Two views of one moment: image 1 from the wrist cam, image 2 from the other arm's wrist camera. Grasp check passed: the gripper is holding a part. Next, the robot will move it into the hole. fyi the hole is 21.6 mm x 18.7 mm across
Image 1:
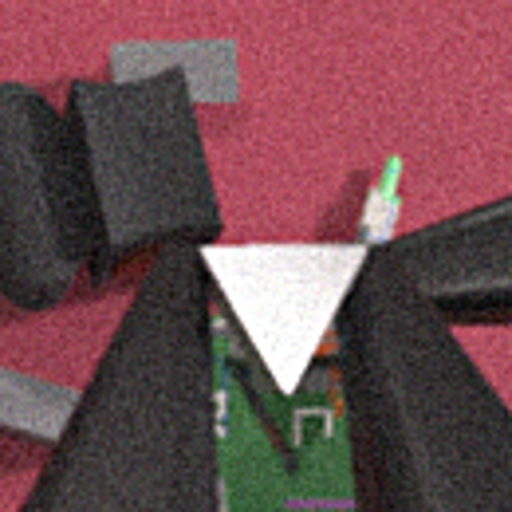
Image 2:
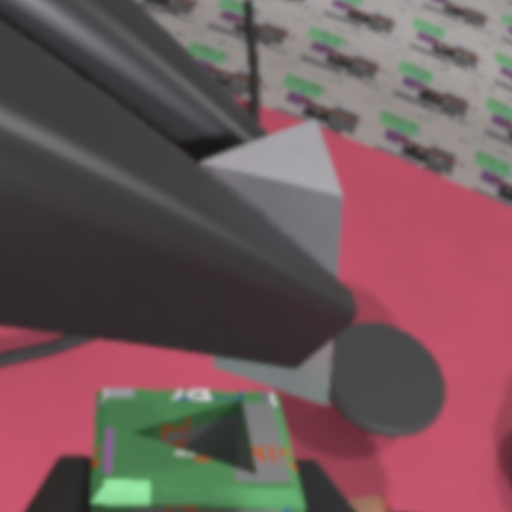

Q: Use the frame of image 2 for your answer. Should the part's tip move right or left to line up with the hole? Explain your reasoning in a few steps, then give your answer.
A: Tip at (283, 362), hole at (210, 433)
Gap along the axis ≈ 12.3 mm
Pushed straight in, it lands at (274, 429)
Its miss has a component of 63.5 px right
Scale that way ≈ 6.27 px/mm
Offset = 63.5 / 6.27 = 10.1 mm
So: Left
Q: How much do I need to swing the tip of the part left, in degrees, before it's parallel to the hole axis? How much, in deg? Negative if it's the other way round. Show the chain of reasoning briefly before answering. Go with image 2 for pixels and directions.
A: Tip at (283, 362)
30 mm back along its center line: (286, 203)
If it were straight, that would be at (305, 176)
The difference has a component of 18.1 px left
At about 7.46 px/mm, that's 18.1 / 7.46 = 2.4 mm
Its tail end leans asin(2.4 / 30) = 5° that way, so its tip points right
So: +5
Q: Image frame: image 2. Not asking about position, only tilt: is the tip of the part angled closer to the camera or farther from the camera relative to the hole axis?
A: Farther
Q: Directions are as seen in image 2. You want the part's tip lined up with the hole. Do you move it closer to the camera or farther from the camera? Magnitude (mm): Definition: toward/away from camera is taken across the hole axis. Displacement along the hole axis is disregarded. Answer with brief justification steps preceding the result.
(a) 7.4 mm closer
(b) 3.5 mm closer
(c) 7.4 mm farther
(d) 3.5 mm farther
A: Tip at (283, 362), hole at (210, 433)
Gap along the axis ≈ 12.3 mm
Pushed straight in, it lands at (274, 429)
Its miss has a component of 12.1 px farther from the camera
Scale that way ≈ 3.47 px/mm
Offset = 12.1 / 3.47 = 3.5 mm
So: b
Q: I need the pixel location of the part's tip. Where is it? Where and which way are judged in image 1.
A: (262, 312)
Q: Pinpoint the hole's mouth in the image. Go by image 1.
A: (291, 396)
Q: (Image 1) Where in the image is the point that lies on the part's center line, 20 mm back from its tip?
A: (274, 304)
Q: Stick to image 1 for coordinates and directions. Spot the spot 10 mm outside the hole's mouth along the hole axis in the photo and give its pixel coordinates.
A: (278, 388)
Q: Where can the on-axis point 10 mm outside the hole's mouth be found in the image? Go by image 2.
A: (215, 379)
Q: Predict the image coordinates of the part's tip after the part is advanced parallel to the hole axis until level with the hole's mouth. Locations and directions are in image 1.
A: (279, 326)
